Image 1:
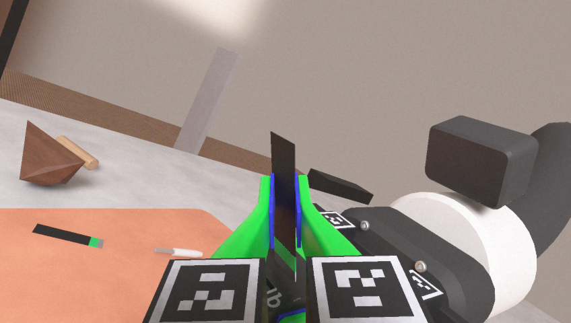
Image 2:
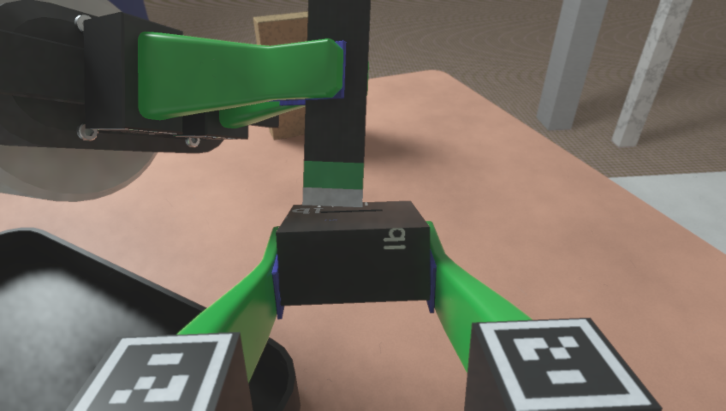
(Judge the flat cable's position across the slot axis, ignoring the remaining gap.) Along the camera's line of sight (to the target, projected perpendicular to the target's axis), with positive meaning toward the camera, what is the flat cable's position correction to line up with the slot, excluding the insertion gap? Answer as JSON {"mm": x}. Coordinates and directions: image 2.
{"mm": -6.4}

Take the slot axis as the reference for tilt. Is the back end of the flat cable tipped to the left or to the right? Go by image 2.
right

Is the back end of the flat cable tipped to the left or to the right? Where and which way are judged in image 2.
right

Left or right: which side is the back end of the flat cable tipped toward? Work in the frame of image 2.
Right

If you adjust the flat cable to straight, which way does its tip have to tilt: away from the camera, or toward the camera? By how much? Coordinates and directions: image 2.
Away from the camera, 6 degrees

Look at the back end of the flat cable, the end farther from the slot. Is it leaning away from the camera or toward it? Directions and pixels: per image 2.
Away

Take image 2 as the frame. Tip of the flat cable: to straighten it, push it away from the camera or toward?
Away

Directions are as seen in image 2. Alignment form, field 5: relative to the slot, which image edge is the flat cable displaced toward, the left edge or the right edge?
Left edge
